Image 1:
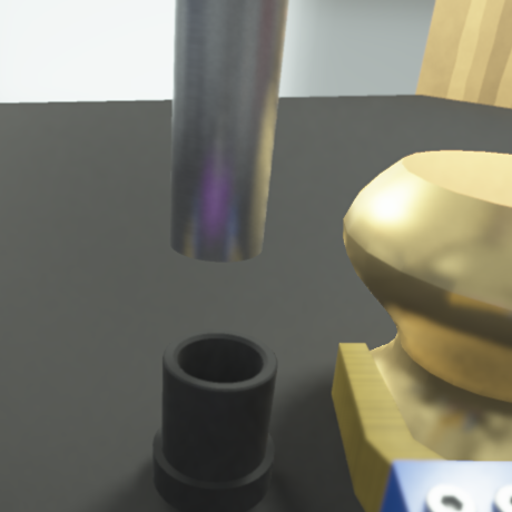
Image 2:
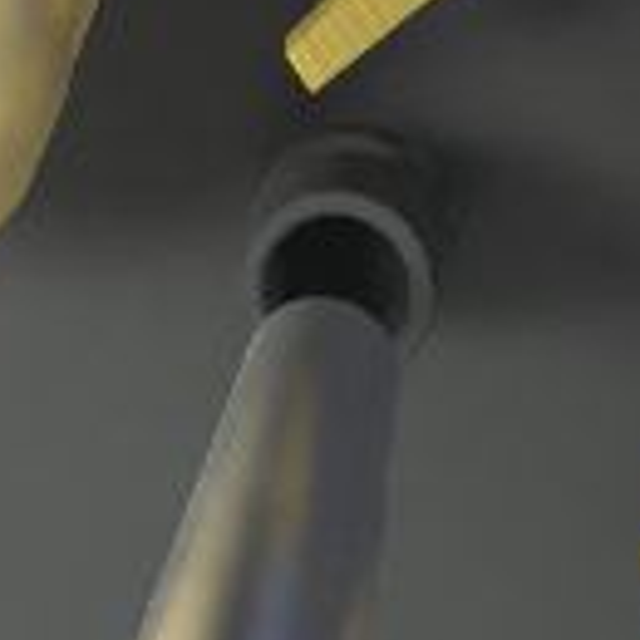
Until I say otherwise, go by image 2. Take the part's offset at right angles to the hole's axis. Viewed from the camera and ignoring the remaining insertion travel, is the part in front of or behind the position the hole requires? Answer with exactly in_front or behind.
behind

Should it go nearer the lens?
Yes
